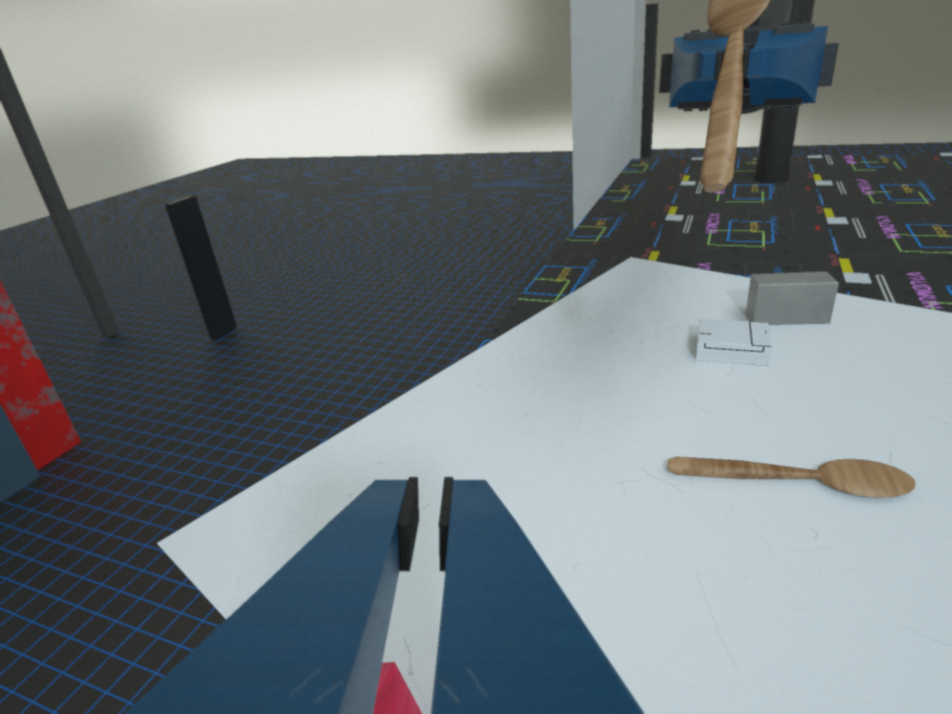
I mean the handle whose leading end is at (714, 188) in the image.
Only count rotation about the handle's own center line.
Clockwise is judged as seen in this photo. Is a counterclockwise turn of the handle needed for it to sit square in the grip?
No
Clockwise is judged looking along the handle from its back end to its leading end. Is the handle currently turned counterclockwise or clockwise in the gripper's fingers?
Clockwise
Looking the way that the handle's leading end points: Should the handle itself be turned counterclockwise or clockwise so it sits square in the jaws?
Counterclockwise
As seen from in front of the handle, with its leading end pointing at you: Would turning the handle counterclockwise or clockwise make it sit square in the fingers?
Clockwise
